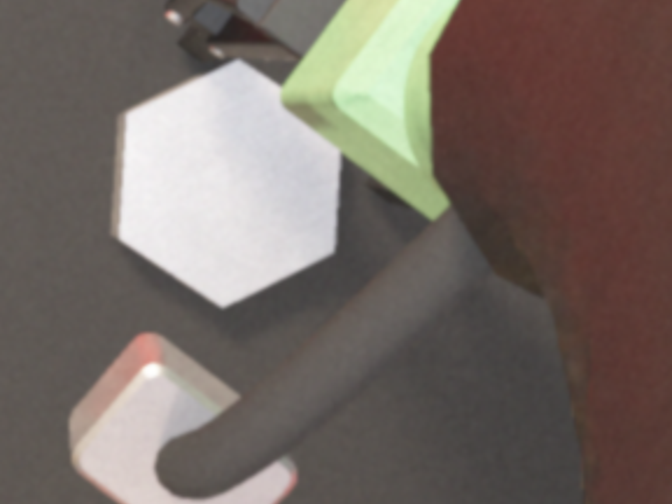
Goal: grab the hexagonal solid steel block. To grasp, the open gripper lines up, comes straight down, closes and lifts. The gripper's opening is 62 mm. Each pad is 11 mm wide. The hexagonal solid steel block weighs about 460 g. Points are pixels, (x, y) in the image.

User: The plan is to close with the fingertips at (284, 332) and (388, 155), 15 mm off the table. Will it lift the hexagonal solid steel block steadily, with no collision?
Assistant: No.
